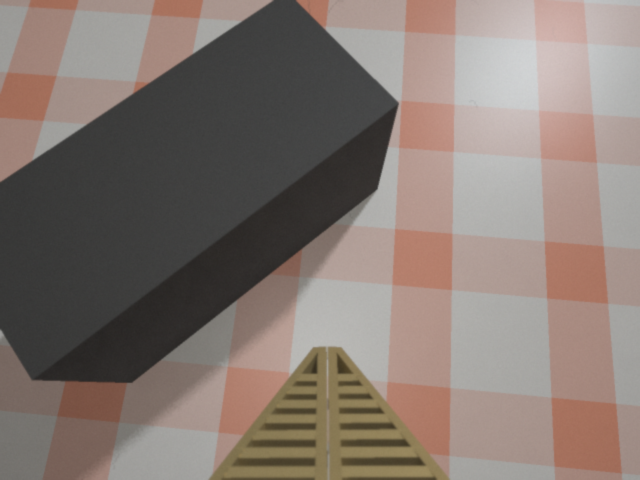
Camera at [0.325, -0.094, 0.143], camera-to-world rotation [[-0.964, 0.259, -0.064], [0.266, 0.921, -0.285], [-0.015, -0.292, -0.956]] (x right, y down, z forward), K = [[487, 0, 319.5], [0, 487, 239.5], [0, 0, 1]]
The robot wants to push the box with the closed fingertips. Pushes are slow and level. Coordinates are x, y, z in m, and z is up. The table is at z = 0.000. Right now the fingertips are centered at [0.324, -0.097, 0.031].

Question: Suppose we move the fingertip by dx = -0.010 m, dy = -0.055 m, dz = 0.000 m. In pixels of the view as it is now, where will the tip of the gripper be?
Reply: [308, 148]

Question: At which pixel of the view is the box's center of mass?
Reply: [202, 203]

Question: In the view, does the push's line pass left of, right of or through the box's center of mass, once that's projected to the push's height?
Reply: Right of it

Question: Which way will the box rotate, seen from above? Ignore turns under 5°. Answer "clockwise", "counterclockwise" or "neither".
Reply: counterclockwise

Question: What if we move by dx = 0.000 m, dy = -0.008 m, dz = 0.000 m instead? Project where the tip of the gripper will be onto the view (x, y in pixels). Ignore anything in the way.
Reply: [317, 338]
